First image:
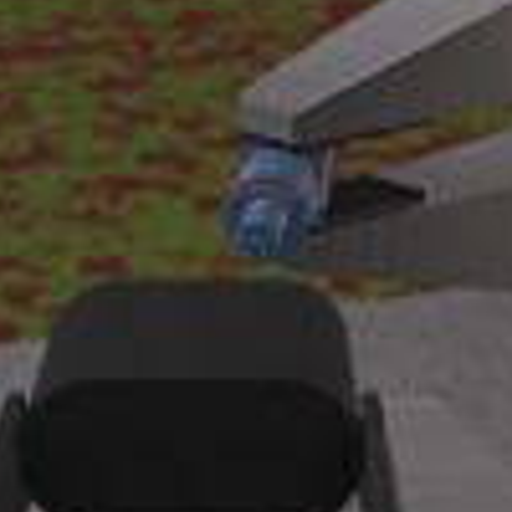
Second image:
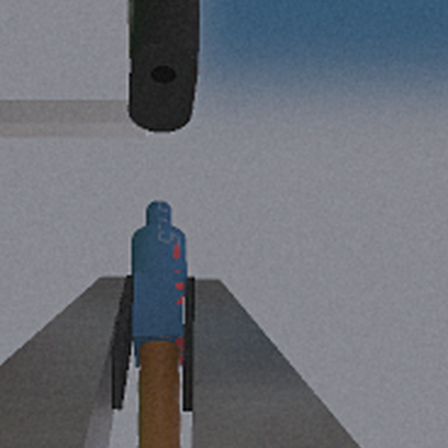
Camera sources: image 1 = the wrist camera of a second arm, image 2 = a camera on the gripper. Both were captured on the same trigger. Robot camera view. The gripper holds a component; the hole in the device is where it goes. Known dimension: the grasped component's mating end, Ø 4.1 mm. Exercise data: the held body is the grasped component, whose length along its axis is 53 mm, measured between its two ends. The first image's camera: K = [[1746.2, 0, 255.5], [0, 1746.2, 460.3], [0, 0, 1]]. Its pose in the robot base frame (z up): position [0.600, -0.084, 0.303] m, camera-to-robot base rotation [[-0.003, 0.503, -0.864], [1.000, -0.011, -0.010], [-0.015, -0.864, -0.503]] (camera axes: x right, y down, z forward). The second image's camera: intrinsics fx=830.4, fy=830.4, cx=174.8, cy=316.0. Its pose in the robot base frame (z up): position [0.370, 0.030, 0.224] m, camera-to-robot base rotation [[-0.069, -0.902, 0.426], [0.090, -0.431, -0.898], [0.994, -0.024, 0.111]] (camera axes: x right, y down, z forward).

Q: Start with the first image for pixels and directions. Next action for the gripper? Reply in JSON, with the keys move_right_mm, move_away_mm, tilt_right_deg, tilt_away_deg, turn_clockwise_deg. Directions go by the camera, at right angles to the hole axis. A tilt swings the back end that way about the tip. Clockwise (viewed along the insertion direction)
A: {"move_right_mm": 0.0, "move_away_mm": 0.2, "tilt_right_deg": -8, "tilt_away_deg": 2, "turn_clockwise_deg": 0}
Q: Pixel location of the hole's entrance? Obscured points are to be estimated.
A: (256, 348)
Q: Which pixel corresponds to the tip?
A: (256, 241)
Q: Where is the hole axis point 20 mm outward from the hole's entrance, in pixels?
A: (256, 270)
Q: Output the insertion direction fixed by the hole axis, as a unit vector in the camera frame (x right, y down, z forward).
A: [0.00, 0.42, -0.91]
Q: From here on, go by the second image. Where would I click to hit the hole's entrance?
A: (163, 74)
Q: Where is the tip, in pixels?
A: (158, 208)
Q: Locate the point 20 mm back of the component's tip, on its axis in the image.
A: (159, 309)
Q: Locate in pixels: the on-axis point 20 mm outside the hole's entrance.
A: (159, 166)
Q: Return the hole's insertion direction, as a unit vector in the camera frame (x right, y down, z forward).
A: [0.03, -0.90, 0.43]
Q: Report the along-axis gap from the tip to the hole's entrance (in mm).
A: 28.3
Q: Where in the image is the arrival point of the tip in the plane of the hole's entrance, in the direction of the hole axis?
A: (164, 74)
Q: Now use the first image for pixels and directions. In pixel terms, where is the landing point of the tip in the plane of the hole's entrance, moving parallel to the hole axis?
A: (256, 346)
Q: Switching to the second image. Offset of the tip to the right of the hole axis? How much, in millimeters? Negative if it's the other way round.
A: +0.2
